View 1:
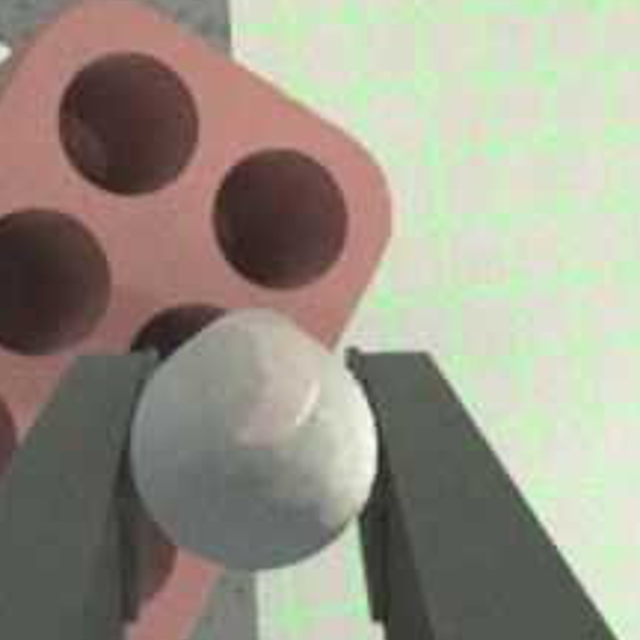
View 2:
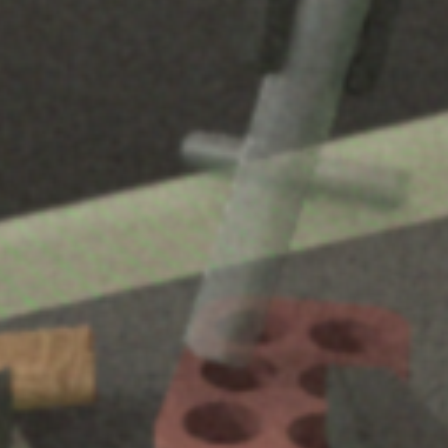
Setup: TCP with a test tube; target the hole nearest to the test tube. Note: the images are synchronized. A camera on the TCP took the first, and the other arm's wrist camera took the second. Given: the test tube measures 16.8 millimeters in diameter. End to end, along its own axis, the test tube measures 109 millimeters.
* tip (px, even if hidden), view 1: (252, 375)
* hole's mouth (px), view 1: (195, 376)
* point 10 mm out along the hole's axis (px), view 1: (218, 375)
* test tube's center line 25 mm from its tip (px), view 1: (252, 385)
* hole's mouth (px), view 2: (238, 371)
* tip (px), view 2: (217, 353)
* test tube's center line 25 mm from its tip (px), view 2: (248, 257)
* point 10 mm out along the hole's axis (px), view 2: (239, 335)
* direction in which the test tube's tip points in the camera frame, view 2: [-0.27, 0.93, 0.24]
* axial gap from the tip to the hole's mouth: 6.0 mm
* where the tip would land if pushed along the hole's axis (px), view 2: (216, 375)
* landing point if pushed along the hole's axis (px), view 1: (237, 376)
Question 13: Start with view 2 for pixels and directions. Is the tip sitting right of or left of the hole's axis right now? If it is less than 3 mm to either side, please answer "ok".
left
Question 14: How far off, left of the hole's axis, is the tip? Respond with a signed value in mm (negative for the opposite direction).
5.3
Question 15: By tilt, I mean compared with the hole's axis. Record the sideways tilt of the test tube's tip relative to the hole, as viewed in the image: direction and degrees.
Left, 16°
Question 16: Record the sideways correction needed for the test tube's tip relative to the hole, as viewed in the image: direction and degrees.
Right, 16°
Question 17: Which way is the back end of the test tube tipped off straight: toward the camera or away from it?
The back end is tipped away from the camera.
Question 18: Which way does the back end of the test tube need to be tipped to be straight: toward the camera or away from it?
The back end needs to be tipped toward the camera.
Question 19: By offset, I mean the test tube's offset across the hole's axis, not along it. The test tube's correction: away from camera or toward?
Away from the camera.
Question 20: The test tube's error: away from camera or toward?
Toward the camera.
